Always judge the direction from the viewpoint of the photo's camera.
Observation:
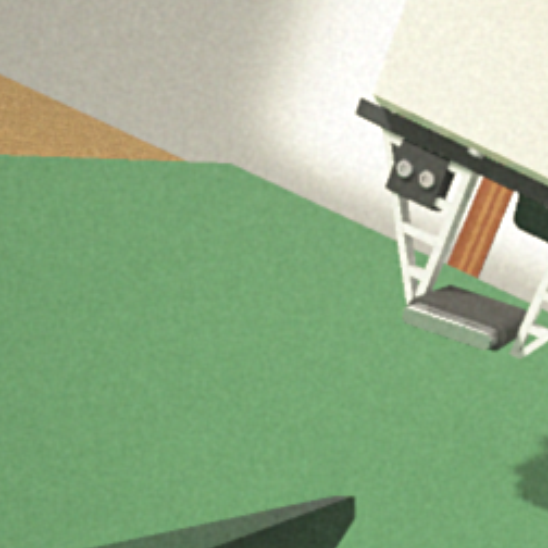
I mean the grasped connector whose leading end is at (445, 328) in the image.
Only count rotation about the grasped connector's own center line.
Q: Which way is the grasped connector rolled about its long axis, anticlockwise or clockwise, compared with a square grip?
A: anticlockwise
